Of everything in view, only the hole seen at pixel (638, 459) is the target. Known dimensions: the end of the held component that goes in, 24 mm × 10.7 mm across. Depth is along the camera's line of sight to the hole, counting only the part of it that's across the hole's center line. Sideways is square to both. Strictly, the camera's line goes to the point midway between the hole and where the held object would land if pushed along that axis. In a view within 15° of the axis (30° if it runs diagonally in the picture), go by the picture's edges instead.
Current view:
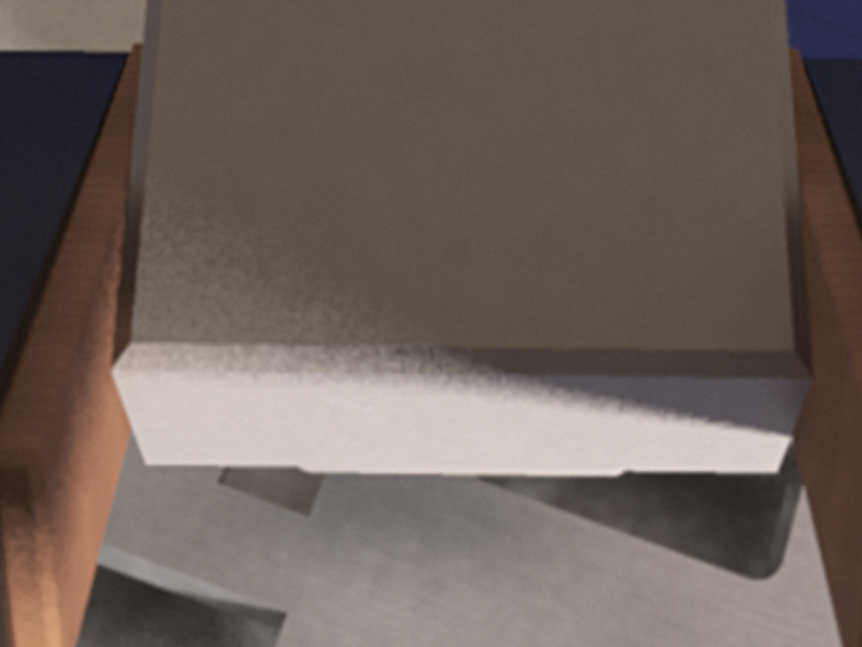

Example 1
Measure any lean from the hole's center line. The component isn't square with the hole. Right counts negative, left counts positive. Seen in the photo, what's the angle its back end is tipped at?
8°

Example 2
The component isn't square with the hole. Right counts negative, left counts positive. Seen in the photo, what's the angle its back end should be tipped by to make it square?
-8°

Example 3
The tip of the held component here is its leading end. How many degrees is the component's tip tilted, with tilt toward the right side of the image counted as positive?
8°

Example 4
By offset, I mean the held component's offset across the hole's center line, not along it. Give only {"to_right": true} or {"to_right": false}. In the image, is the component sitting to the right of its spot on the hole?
{"to_right": false}

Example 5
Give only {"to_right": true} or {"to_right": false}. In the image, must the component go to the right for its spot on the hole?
{"to_right": true}

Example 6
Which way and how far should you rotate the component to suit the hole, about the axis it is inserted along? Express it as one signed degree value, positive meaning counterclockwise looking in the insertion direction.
-17°

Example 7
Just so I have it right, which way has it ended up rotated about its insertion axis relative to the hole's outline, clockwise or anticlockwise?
Anticlockwise
